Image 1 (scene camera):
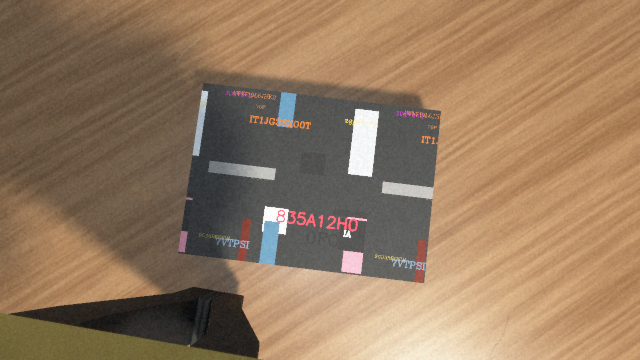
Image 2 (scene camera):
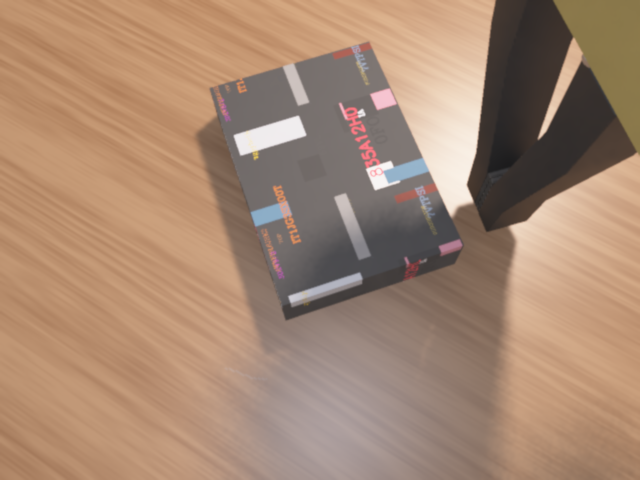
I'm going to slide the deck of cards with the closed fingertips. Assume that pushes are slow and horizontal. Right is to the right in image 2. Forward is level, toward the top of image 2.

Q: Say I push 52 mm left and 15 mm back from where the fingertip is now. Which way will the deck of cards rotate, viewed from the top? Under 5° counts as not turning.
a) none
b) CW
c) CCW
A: b
